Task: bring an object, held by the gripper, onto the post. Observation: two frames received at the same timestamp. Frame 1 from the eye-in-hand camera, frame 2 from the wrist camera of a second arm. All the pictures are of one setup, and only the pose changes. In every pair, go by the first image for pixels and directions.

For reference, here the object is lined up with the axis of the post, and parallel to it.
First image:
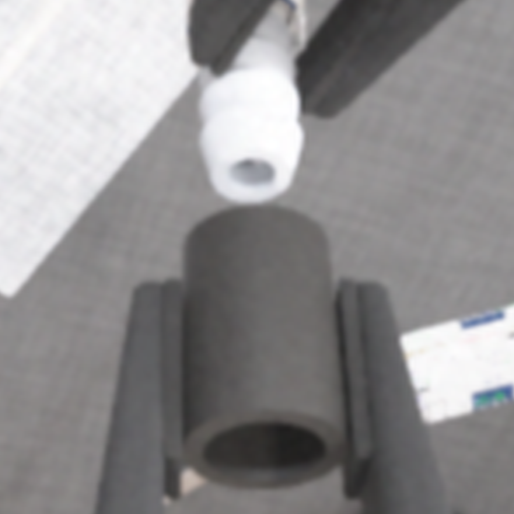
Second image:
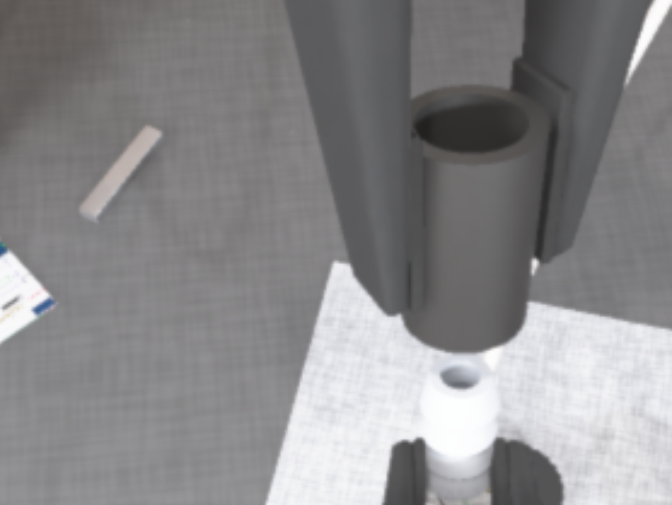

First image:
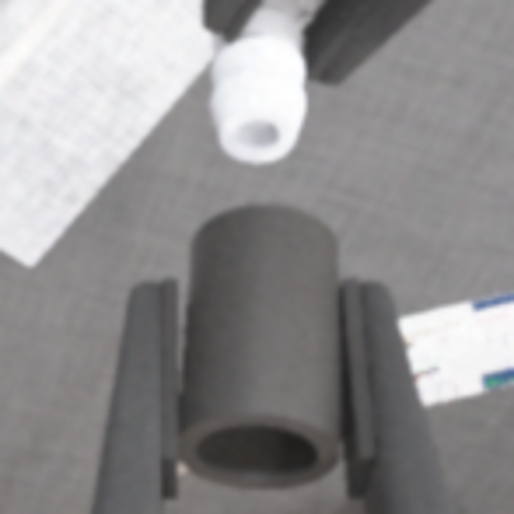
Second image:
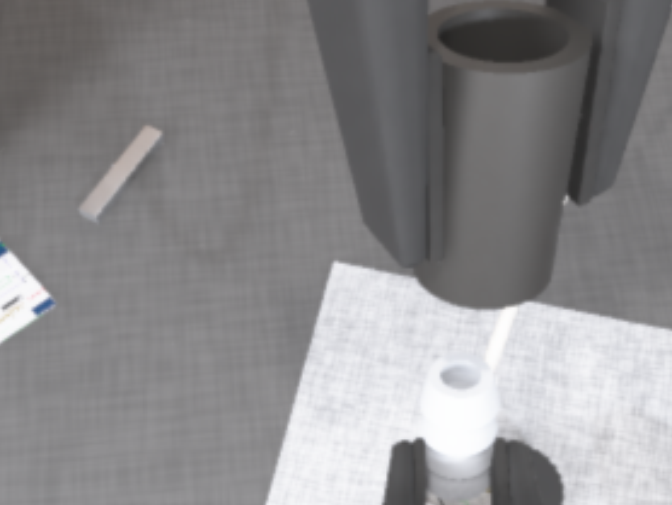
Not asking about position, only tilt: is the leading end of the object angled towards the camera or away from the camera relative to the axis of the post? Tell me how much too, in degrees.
1° towards

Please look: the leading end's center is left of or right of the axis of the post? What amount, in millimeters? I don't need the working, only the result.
1 mm right

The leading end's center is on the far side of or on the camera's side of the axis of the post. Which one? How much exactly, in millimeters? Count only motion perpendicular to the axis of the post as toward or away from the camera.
5 mm to the camera's side

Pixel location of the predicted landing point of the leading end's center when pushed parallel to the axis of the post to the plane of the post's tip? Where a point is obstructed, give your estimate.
[263, 110]

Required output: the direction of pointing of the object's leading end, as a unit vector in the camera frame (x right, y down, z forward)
[0.07, -0.85, 0.51]

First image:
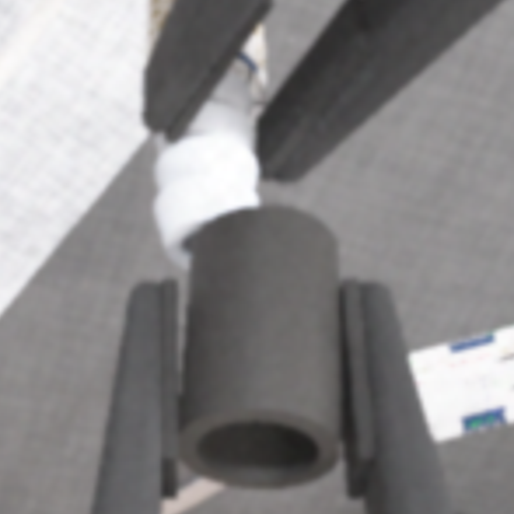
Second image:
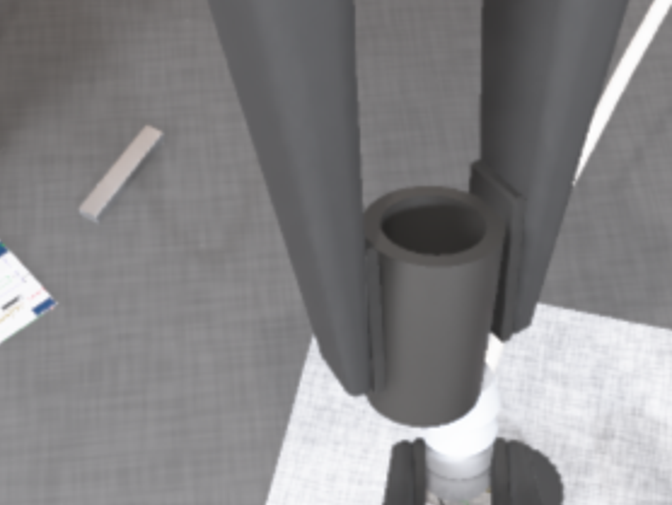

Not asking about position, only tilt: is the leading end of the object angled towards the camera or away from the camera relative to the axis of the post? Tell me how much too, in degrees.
0°

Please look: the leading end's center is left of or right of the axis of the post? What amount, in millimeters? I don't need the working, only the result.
7 mm right

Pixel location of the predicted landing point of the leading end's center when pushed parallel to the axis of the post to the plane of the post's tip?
[264, 245]

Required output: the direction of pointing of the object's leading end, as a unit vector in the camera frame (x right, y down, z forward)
[0.07, -0.84, 0.54]

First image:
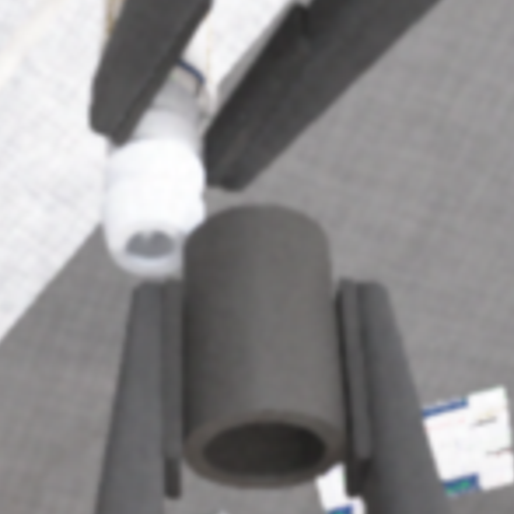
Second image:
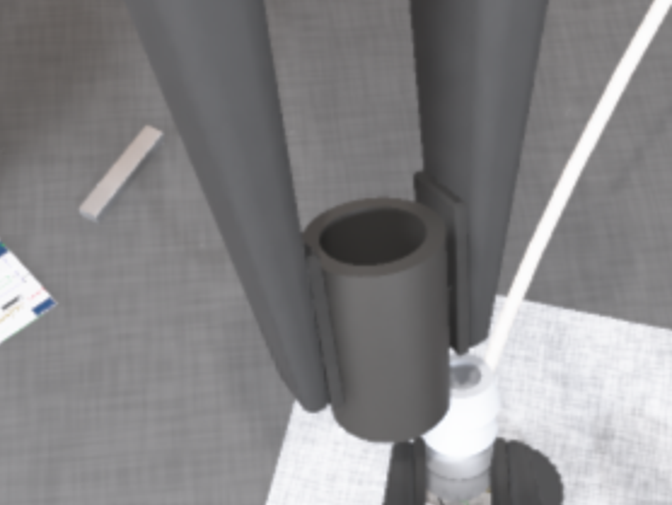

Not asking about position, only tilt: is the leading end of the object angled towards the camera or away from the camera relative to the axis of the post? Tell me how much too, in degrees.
4° towards

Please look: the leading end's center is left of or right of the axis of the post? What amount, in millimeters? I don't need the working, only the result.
14 mm right

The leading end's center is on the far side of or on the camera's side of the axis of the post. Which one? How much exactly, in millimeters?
1 mm to the camera's side

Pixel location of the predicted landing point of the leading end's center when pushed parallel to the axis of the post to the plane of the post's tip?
[254, 243]

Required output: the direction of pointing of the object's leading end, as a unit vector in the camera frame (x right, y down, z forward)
[0.00, -0.84, 0.54]

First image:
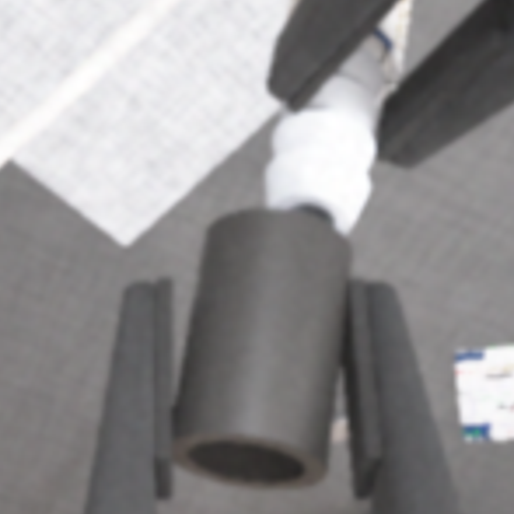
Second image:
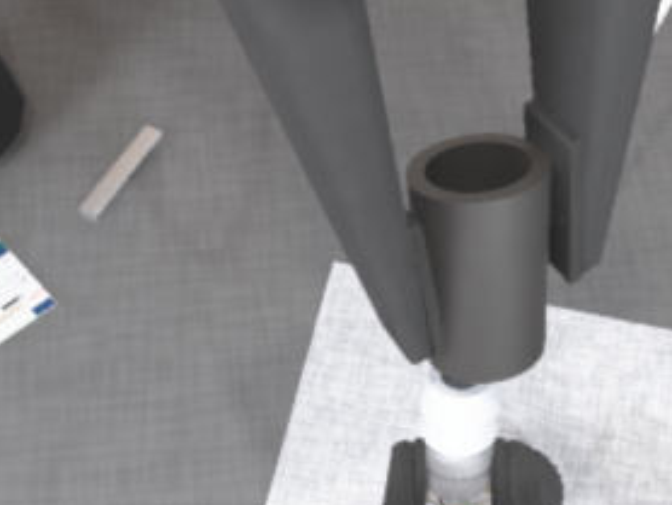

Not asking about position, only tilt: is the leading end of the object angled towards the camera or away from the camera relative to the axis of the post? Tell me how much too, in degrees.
6° towards

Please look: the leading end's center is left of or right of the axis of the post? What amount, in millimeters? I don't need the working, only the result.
3 mm left

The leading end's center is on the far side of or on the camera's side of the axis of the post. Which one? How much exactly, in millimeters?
1 mm to the camera's side

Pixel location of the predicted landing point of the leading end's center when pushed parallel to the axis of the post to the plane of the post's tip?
[285, 208]

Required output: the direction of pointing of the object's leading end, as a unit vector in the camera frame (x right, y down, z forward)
[0.16, -0.91, 0.38]
